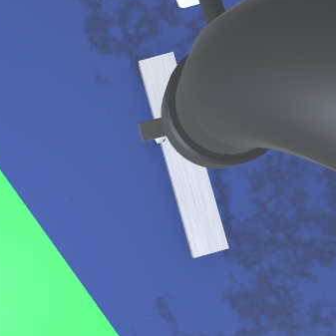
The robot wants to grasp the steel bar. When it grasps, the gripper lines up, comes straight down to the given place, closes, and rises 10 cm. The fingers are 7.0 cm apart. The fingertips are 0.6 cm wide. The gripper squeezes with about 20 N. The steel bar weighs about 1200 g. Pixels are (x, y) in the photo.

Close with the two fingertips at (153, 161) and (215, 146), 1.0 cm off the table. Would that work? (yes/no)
yes
